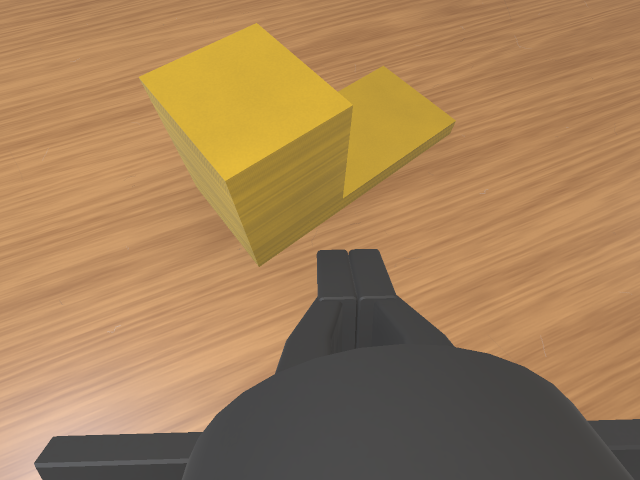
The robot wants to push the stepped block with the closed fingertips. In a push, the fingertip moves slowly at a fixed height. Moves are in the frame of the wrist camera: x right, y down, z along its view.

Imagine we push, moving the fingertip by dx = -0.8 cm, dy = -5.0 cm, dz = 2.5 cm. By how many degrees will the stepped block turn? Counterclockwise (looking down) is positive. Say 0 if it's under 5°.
14

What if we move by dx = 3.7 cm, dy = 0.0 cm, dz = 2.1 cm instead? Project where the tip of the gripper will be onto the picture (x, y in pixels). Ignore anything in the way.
(428, 274)

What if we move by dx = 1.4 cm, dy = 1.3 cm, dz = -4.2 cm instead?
(413, 349)

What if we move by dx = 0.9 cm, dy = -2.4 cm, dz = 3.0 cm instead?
(362, 220)

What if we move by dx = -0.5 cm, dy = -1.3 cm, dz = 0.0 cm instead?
(333, 244)
